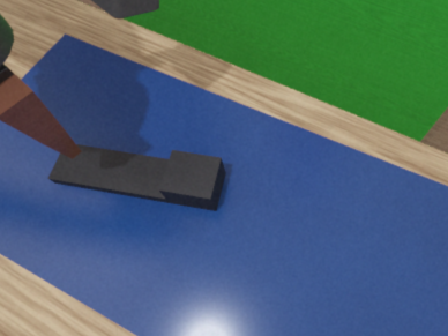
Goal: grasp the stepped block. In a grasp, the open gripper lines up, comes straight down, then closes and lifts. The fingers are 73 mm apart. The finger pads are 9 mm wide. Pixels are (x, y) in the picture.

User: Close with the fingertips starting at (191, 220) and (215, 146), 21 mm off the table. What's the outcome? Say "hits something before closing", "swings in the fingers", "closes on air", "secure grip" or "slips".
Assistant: secure grip
